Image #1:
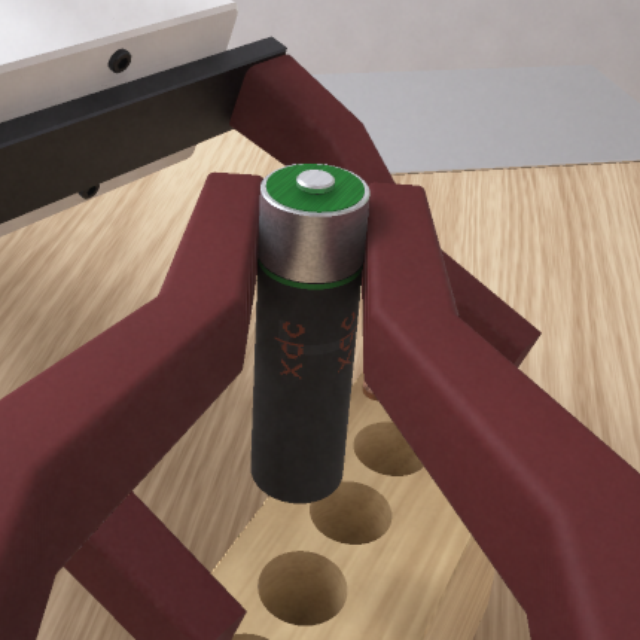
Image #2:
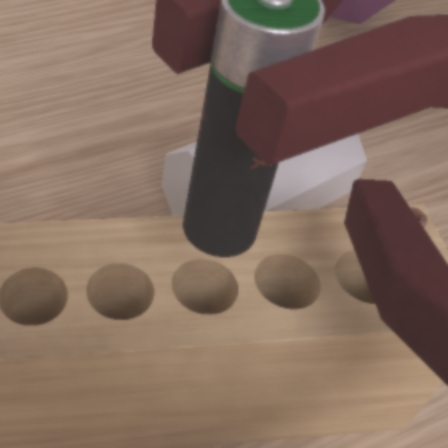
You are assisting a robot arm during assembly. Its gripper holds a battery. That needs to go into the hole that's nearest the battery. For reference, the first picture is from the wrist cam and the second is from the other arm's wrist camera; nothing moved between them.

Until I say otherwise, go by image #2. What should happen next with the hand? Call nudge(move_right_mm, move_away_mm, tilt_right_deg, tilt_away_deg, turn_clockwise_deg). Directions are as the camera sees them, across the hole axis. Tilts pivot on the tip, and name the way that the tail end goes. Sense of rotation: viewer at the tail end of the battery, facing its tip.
nudge(-0.1, 3.1, 0, 0, 0)

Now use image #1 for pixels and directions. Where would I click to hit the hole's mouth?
[302, 586]

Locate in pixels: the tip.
[296, 470]

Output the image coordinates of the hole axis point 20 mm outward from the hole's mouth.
[309, 498]

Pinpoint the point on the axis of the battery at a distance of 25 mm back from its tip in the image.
[305, 340]

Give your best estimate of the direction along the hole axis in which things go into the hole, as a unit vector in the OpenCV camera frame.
[-0.03, 0.88, 0.48]

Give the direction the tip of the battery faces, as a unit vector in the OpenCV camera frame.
[-0.03, 0.88, 0.48]

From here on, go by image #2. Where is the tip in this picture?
[219, 228]

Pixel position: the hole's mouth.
[205, 285]

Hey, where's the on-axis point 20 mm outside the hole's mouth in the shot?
[218, 228]

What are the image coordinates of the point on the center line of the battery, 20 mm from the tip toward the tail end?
[237, 154]

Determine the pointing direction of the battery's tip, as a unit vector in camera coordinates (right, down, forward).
[-0.05, 0.69, 0.72]

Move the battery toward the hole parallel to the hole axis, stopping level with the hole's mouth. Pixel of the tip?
[203, 297]

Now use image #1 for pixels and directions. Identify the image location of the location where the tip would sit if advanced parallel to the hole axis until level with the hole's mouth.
[289, 575]
